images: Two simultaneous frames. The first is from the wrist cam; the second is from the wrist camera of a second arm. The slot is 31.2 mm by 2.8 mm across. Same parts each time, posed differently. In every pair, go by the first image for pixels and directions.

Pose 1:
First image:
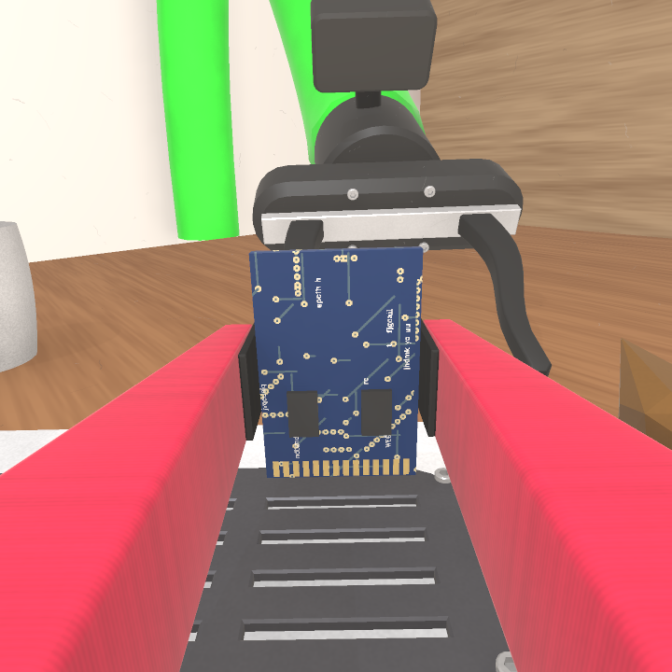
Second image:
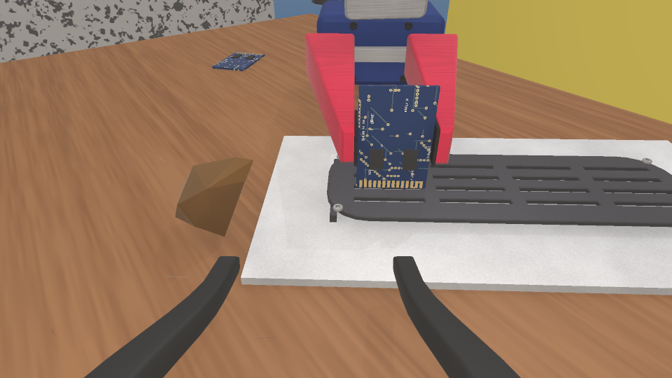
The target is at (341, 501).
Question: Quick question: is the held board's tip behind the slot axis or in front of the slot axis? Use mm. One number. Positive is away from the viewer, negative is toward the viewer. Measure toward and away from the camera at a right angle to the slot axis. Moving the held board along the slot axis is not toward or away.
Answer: 0
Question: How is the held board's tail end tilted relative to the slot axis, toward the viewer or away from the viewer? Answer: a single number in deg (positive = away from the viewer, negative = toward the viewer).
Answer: 0
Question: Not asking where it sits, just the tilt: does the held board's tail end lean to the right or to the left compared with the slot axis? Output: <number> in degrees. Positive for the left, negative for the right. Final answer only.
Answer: 0
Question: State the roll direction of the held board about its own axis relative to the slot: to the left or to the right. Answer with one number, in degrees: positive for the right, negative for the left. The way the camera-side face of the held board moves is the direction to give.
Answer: 0

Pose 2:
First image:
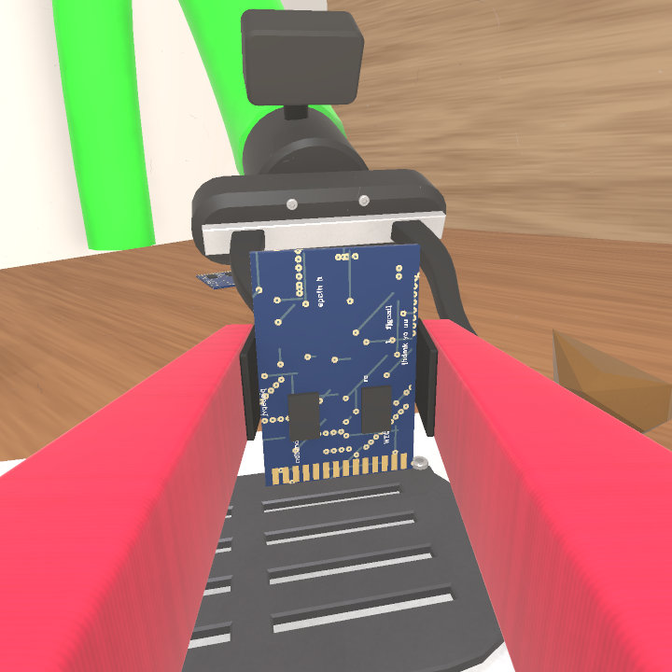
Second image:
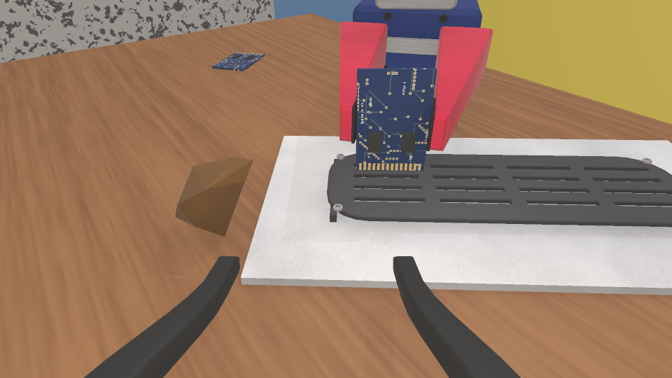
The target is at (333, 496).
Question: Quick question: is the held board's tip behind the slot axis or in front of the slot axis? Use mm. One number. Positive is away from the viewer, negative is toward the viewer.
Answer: -7
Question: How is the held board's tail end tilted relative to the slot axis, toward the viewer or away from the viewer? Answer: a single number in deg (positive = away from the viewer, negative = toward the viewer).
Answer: 1
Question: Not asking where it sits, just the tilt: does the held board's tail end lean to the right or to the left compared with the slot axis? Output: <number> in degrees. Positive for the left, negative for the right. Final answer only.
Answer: 0
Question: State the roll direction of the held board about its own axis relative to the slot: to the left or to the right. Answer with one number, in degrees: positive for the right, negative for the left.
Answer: 0

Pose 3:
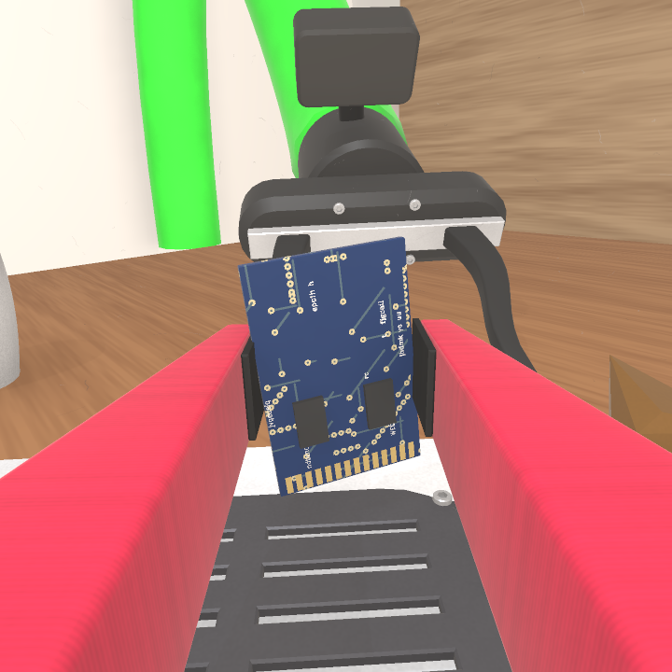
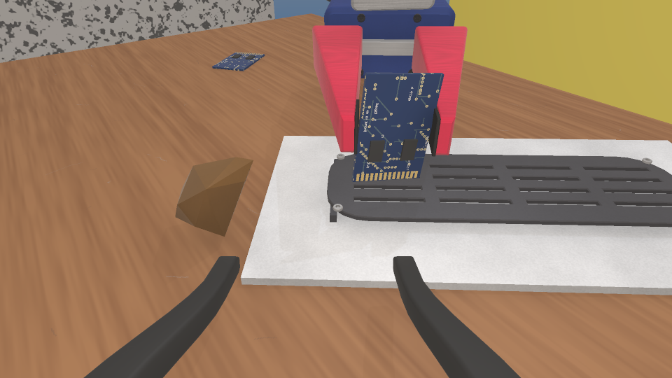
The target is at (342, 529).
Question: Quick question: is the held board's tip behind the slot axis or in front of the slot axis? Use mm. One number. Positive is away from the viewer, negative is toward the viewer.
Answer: 2
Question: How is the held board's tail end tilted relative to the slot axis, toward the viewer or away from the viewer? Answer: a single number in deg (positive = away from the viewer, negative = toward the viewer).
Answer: -1
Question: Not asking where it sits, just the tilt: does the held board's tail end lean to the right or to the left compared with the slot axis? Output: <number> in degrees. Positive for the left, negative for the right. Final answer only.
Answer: 5
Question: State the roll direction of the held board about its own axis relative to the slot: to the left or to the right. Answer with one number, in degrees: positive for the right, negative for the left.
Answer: 15

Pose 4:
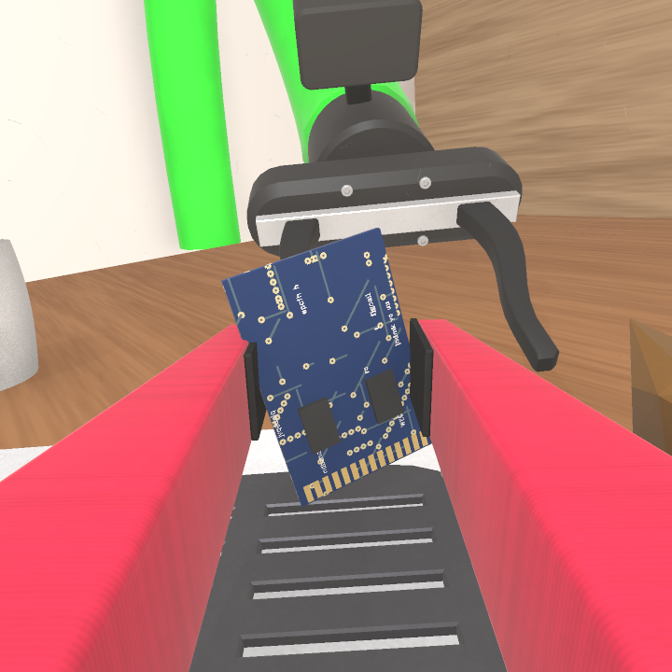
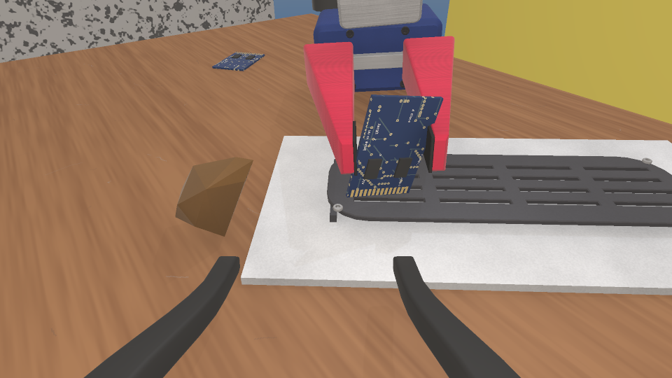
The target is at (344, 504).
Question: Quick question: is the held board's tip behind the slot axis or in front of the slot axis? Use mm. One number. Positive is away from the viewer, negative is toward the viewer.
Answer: 3
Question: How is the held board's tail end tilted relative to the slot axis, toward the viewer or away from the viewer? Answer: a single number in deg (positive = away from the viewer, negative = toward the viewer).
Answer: 1
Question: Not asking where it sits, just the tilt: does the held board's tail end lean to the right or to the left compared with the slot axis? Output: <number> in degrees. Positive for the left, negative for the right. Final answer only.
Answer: 11
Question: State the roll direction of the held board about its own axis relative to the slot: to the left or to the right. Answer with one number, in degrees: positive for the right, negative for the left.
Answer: 22
